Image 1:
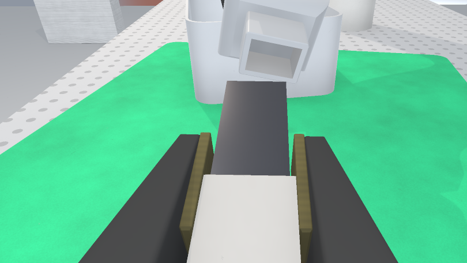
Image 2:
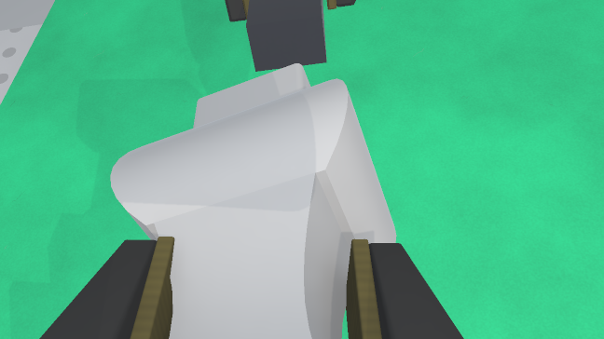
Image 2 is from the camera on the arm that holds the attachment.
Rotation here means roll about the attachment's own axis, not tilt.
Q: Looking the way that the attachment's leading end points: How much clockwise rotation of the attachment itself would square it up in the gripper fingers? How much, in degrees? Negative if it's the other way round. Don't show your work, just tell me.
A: +21

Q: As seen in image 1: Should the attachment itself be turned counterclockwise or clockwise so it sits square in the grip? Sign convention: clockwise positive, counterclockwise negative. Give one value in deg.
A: -21

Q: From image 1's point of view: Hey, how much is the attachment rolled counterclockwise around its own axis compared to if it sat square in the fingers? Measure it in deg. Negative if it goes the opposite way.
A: -21

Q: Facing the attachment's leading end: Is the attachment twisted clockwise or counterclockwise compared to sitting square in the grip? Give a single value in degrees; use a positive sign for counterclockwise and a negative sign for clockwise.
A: -21
